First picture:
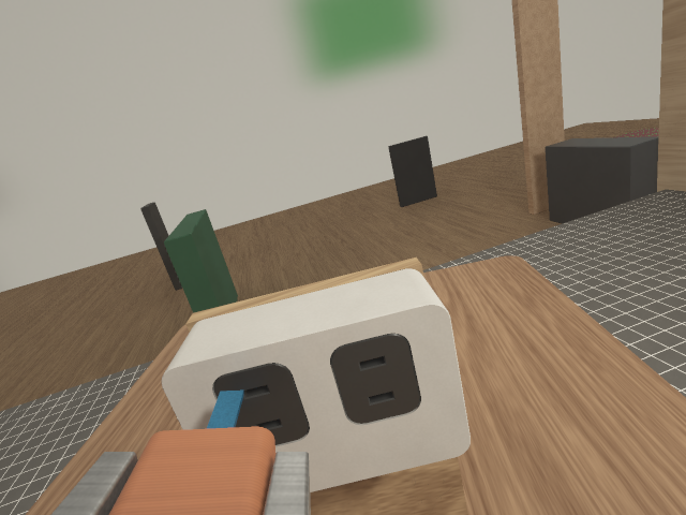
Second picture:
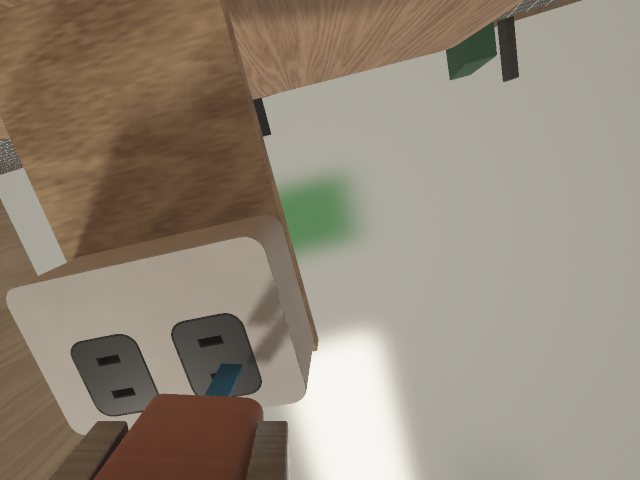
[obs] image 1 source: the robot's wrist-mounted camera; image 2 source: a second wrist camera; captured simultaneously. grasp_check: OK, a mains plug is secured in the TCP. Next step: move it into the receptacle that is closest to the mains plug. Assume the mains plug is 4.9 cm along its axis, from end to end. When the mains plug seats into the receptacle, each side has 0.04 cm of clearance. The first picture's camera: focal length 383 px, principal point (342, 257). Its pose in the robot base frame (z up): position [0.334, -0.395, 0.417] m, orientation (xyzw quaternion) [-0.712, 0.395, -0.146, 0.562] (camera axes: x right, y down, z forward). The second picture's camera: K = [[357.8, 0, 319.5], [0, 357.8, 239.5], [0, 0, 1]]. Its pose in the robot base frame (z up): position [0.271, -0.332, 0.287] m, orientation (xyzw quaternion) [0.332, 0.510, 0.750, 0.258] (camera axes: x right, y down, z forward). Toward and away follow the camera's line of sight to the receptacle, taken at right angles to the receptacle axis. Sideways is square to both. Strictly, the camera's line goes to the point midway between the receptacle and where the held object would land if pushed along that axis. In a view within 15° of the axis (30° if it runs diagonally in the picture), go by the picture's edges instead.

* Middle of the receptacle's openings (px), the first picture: (262, 409)
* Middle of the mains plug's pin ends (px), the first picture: (234, 410)
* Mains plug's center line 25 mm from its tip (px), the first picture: (211, 490)
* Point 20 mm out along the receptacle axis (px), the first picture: (251, 465)
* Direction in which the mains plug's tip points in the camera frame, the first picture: [-0.06, -0.32, 0.95]
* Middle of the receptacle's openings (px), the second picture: (217, 358)
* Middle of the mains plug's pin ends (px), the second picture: (233, 383)
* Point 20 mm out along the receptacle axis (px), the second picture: (190, 405)
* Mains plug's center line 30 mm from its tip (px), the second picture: (193, 474)
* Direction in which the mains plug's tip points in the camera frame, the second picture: [0.06, -0.28, 0.96]
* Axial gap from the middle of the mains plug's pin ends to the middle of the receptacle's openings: 5.5 mm
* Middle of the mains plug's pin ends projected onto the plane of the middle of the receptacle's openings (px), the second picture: (239, 371)
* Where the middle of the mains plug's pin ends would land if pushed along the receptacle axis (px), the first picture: (238, 397)
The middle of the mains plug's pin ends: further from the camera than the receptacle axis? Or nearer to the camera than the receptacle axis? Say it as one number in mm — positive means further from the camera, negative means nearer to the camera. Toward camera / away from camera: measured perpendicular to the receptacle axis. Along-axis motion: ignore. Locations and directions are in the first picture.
-2.5
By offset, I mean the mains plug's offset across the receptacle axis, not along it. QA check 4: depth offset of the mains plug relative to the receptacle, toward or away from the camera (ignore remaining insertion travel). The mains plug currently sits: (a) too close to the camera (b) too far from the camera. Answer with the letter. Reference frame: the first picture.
a
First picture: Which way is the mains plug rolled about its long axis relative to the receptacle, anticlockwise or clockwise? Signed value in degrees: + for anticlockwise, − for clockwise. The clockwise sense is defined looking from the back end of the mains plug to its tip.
-14
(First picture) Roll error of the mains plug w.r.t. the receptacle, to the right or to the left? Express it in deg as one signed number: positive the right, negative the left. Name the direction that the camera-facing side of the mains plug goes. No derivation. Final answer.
14
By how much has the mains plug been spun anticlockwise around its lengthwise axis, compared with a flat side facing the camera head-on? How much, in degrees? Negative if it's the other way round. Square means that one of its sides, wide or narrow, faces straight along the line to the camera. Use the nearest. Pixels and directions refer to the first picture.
18
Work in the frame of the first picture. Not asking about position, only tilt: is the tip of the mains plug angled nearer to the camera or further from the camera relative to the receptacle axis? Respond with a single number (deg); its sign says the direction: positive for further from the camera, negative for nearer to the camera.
0
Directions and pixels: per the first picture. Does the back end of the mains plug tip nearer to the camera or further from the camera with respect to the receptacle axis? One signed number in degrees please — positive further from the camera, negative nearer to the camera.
0
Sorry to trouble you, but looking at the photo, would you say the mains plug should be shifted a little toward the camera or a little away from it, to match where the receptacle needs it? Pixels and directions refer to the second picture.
toward
